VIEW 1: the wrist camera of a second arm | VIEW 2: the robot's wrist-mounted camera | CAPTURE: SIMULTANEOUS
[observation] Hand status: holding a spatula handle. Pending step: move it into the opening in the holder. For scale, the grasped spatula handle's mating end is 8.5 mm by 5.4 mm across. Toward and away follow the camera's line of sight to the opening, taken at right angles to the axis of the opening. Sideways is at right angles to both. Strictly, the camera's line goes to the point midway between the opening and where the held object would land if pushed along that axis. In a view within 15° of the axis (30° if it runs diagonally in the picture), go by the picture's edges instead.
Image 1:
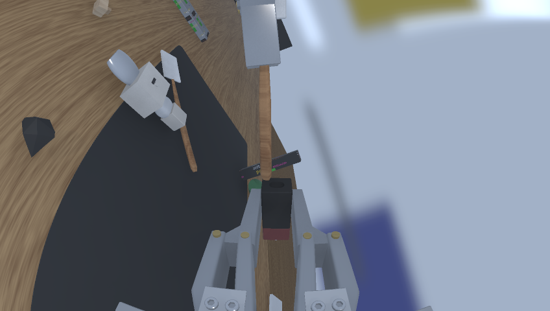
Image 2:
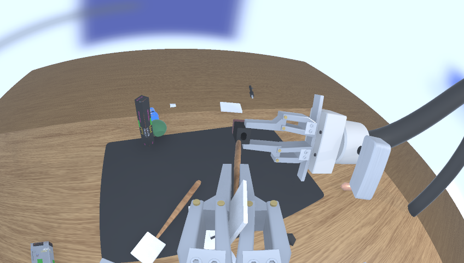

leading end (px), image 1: [266, 179]
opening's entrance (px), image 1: [276, 184]
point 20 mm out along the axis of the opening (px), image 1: [277, 160]
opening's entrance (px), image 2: [243, 136]
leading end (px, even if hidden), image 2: [238, 141]
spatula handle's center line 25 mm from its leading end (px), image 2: [238, 149]
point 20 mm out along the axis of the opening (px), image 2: [246, 141]
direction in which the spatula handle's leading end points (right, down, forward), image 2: [0.05, -0.28, 0.96]
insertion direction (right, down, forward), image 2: [-0.10, -0.29, 0.95]
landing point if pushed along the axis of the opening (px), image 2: [238, 141]
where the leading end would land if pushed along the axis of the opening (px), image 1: [266, 179]
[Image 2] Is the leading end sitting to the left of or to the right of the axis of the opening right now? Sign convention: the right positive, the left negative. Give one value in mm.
-9.1
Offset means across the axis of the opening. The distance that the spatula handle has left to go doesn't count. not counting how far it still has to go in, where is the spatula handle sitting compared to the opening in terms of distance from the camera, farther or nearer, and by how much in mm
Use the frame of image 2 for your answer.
farther, 3.8 mm
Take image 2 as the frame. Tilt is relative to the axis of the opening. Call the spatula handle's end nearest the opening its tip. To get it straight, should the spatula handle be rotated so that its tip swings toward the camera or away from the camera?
Toward the camera
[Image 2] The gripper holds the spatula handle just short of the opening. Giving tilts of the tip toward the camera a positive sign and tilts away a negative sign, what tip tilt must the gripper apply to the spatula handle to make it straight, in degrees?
+4°
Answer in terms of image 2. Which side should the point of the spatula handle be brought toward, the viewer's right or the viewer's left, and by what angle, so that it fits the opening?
The viewer's left, 8°
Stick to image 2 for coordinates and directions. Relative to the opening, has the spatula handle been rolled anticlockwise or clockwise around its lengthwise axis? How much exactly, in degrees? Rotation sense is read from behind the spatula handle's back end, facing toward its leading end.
Hard to tell from this view: somewhere between 25° clockwise and 3° anticlockwise. A closer look or another angle would help.
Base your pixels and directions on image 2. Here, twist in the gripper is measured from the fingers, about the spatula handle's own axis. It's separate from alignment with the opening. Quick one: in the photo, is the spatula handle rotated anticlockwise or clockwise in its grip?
It's rotated clockwise in its grip.
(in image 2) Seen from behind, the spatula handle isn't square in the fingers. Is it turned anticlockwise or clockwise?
clockwise
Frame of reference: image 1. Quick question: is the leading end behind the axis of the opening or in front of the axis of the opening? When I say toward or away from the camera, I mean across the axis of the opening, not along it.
behind
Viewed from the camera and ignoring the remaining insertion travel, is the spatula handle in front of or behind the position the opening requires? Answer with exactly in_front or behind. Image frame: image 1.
behind
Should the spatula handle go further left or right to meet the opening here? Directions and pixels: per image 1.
right
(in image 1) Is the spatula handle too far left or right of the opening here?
left
